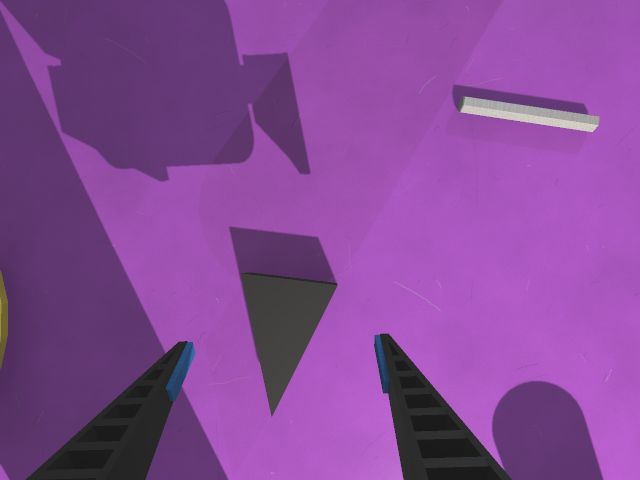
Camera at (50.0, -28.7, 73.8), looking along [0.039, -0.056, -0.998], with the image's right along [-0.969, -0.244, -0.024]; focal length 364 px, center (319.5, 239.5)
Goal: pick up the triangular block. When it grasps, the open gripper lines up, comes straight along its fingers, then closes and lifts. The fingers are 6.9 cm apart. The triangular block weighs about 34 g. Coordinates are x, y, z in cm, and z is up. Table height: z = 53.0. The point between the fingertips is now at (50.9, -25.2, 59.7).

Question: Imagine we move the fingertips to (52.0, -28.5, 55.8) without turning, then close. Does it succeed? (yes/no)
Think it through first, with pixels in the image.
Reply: Open fingertips: (220, 258) and (359, 252)
Their height above the table: 2.8 cm
Way in: clear.
Between the pads: nothing. They close 1.0 cm to the side of it.
Answer: no

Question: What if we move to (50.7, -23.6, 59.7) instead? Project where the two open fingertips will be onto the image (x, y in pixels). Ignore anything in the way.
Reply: (189, 390) and (370, 384)

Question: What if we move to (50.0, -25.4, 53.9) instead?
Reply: (251, 324) and (378, 319)

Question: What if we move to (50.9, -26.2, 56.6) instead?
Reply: (223, 313) and (370, 307)

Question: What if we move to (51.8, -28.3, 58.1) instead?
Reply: (207, 264) and (366, 257)
